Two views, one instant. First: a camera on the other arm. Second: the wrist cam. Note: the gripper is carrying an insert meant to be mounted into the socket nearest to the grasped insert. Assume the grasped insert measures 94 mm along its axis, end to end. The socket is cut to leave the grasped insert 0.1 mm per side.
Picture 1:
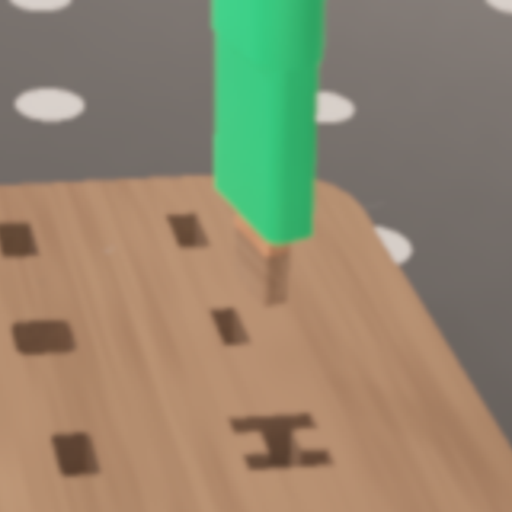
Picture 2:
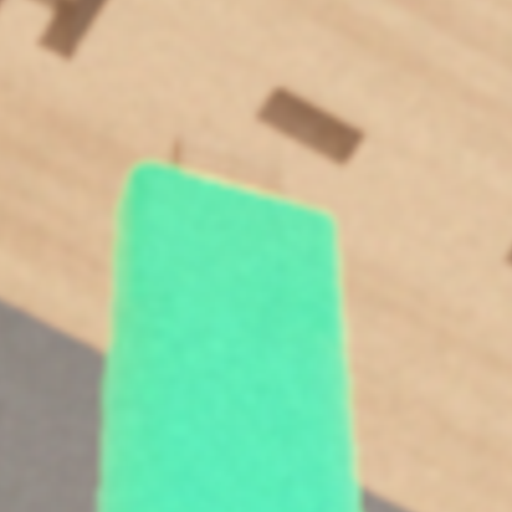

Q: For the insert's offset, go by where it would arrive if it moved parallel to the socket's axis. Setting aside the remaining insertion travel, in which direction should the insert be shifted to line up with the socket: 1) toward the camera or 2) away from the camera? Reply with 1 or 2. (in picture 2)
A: 2
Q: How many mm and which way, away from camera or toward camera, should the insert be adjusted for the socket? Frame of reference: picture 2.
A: 1.7 mm away from the camera.
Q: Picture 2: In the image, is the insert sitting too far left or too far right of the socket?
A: Left
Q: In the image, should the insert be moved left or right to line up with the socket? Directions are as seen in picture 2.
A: Right
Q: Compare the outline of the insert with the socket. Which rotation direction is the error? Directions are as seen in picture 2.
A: Counterclockwise
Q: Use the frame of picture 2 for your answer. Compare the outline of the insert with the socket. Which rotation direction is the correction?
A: Clockwise
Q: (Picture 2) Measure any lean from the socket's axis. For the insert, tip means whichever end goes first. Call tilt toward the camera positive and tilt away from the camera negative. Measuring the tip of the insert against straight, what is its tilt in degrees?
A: -2°
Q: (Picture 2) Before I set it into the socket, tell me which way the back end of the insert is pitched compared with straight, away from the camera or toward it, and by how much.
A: Toward the camera by 2°
